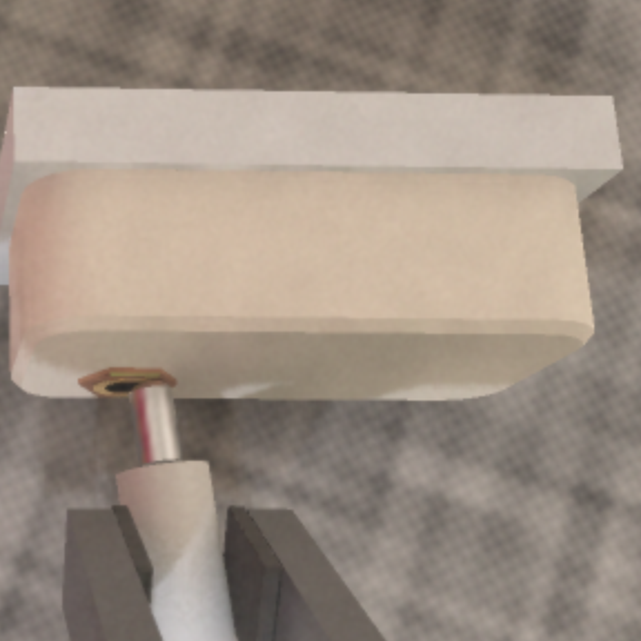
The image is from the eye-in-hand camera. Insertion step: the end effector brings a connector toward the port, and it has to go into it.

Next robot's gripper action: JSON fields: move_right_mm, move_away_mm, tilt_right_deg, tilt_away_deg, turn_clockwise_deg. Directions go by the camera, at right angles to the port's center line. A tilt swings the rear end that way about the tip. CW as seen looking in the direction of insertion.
{"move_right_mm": -2.7, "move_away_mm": 2.2, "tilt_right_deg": -6, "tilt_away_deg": -3, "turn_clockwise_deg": 0}

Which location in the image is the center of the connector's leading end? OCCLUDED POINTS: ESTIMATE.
x=149, y=384

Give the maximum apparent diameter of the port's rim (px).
46 px

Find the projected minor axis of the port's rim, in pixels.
11 px

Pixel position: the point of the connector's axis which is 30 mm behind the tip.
x=185, y=622

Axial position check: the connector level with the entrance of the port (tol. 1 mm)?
yes

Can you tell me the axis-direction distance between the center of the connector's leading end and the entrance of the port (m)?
0.0004 m

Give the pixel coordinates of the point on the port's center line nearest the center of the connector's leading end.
x=127, y=389

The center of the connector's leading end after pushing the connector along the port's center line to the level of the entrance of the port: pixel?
x=148, y=381
